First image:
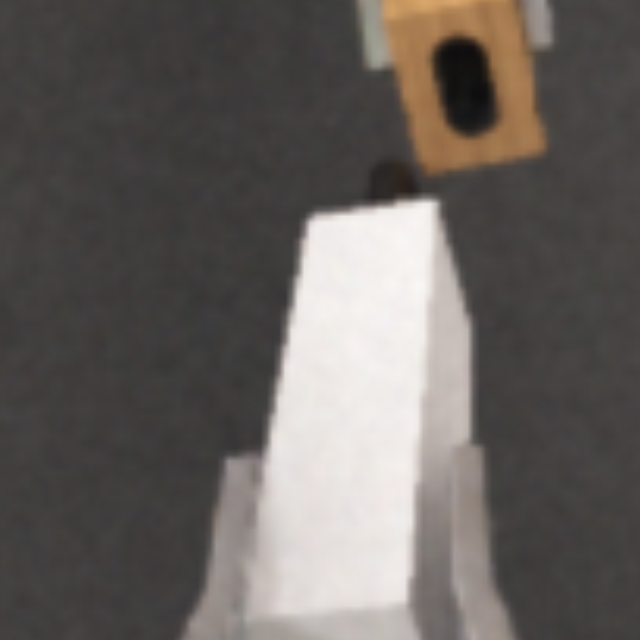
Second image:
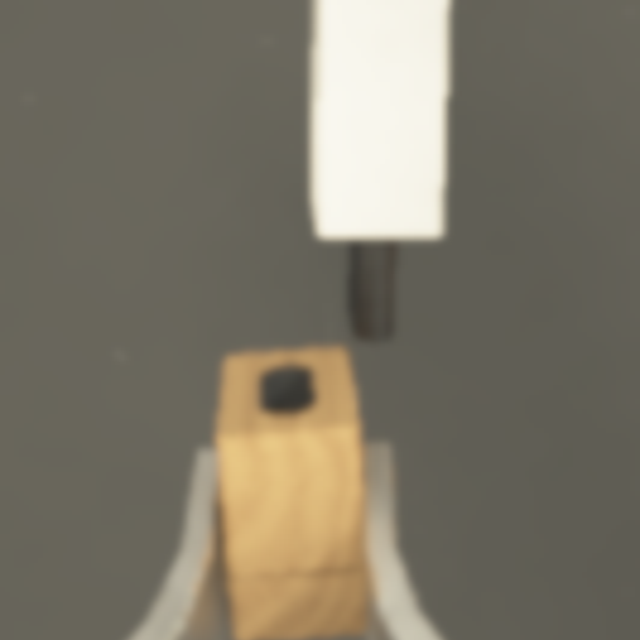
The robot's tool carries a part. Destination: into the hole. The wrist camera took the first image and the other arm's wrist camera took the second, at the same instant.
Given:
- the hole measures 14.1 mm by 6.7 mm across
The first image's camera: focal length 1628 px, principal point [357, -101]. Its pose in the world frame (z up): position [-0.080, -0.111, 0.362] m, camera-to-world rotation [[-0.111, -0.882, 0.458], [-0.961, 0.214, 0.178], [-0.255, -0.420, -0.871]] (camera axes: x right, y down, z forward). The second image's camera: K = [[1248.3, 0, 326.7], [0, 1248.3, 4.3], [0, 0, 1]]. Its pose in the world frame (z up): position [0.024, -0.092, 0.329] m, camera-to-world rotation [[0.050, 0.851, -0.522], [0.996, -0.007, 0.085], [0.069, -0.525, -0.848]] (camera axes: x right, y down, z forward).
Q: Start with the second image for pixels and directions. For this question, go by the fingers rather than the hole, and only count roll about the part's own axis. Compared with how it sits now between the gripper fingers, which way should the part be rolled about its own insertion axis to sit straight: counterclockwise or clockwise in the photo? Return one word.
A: clockwise
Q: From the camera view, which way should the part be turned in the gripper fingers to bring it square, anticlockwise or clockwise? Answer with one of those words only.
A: clockwise
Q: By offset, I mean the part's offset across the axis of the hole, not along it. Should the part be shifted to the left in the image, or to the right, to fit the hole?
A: It should be shifted to the left.
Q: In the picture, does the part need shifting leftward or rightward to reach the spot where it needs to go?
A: It needs shifting leftward.
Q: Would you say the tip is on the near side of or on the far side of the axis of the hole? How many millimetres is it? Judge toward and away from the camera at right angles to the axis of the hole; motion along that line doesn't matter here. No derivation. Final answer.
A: 13 mm to the far side
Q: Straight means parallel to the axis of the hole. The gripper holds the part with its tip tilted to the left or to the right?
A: The tip is tilted to the left.
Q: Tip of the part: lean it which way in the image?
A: Right
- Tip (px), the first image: [399, 200]
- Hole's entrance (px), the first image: [465, 87]
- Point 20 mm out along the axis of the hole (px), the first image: [475, 185]
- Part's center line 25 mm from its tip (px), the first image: [385, 341]
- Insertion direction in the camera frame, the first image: [0.01, -0.42, 0.91]
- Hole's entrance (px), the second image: [287, 389]
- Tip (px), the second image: [370, 324]
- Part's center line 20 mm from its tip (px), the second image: [373, 167]
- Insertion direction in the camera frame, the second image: [0.06, 0.99, 0.12]
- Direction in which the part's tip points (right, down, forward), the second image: [-0.02, 0.99, 0.12]
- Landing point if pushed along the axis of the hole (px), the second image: [371, 340]
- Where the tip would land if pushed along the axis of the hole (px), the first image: [399, 190]
